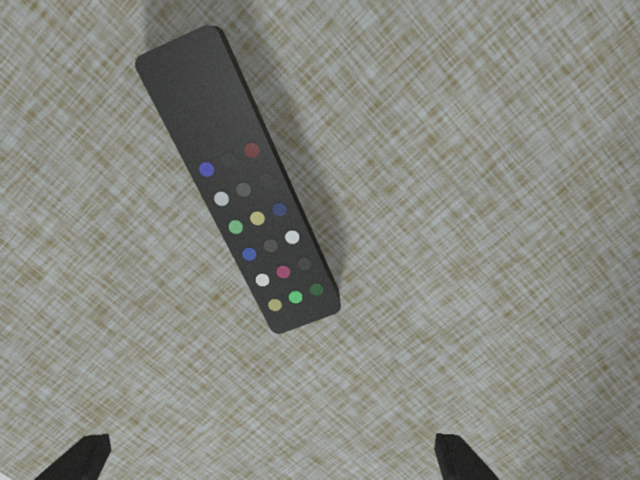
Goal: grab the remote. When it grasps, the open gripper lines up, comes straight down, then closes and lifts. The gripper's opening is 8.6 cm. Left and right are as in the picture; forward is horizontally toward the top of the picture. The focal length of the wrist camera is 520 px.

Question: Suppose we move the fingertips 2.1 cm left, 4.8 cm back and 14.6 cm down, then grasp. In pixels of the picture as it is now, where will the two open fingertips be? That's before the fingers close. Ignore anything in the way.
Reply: [181, 320] and [334, 320]

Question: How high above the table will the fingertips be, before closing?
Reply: 0.7 cm

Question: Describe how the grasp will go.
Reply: It slips out as the fingers close.

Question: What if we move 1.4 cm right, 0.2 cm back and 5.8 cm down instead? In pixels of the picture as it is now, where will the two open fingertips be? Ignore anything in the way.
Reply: [205, 332] and [436, 333]

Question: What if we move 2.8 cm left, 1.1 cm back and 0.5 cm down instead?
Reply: [24, 459] and [329, 459]

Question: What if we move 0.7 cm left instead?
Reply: [84, 440] and [408, 439]

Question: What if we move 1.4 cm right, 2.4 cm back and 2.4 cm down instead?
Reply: [190, 445] and [454, 444]

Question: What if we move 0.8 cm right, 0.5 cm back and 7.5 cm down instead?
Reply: [199, 314] and [412, 315]
